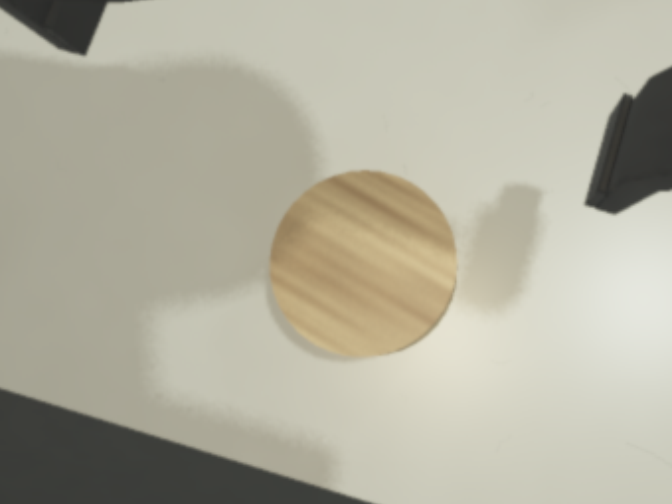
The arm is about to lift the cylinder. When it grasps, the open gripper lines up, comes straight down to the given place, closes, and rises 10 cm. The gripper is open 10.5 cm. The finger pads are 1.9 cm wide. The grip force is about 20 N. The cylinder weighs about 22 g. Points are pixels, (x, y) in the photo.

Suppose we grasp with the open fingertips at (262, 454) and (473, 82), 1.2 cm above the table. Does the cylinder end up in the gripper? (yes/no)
yes
